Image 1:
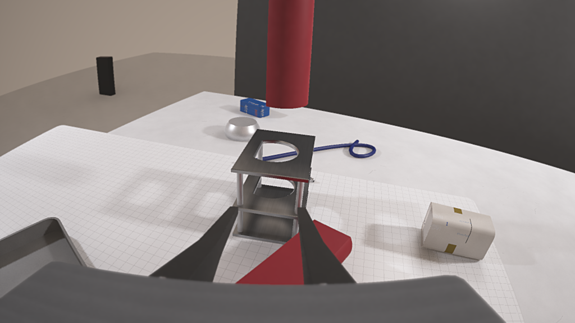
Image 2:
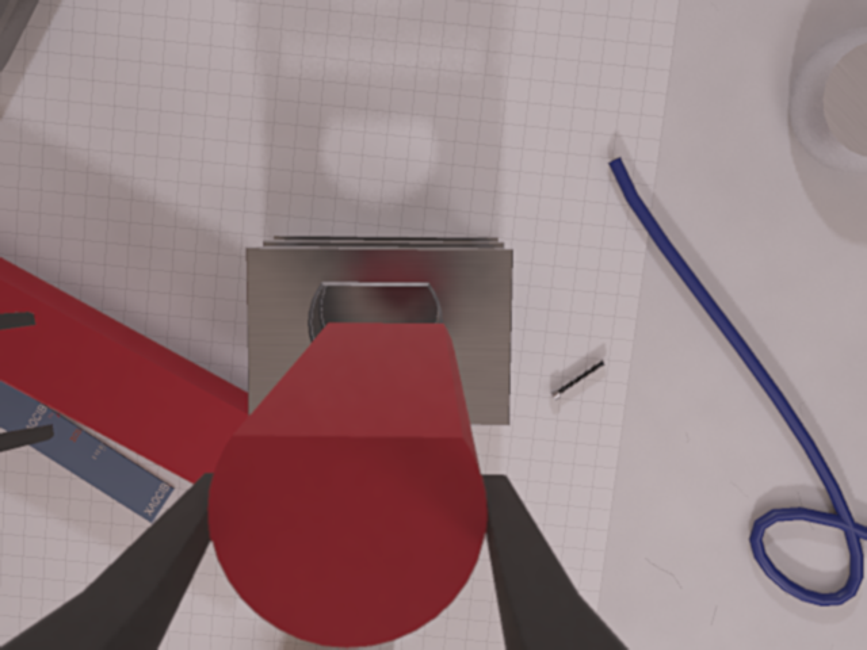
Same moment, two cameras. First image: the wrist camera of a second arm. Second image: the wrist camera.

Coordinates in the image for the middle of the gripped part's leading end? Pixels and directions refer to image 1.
[283, 101]
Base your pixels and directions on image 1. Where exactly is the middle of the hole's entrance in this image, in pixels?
[273, 150]
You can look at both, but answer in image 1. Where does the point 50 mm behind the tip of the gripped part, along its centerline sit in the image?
[286, 40]
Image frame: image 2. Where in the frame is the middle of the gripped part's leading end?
[385, 362]
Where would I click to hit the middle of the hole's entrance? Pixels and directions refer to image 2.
[375, 324]
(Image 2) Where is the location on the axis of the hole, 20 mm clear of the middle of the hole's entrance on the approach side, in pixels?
[372, 333]
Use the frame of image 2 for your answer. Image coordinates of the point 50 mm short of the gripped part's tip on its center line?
[377, 394]
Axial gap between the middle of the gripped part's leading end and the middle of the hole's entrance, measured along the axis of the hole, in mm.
42 mm
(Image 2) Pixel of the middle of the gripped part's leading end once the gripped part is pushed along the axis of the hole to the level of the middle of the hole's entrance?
[390, 339]
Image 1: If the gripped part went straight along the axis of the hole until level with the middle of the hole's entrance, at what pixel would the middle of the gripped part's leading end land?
[280, 148]
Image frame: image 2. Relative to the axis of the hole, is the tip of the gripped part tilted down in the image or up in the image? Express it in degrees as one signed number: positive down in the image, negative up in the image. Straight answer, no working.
+2
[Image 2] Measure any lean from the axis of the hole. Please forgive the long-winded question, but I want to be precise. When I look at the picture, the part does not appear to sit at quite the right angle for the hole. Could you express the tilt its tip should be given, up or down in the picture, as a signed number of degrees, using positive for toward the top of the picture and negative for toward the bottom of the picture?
+2°
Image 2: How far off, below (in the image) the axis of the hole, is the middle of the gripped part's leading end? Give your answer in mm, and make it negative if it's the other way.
+5
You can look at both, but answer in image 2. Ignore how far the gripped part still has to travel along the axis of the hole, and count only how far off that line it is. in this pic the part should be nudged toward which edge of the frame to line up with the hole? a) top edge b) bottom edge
a
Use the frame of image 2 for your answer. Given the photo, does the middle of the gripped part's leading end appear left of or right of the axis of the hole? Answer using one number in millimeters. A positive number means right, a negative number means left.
+5
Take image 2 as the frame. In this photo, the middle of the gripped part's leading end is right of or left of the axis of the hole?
Right
